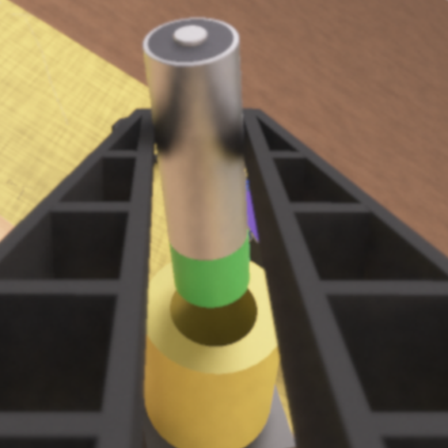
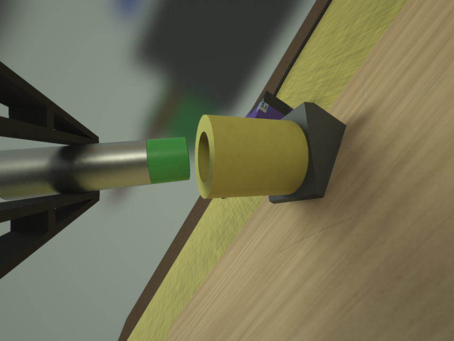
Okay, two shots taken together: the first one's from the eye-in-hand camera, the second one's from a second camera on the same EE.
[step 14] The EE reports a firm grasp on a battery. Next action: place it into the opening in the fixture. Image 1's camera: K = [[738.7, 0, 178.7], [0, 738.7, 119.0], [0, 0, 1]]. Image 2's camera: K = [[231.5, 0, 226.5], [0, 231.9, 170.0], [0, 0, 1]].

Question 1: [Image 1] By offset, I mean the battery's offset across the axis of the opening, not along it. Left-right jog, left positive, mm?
-0.9 mm
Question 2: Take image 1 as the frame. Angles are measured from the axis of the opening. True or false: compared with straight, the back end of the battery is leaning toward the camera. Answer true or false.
false
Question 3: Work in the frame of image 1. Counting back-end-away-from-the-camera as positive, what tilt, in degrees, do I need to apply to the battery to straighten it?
-5 degrees
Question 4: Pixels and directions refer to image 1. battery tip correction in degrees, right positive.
-6
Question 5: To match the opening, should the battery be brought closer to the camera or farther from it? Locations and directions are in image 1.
Closer
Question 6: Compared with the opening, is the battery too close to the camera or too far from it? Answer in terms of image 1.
Too far
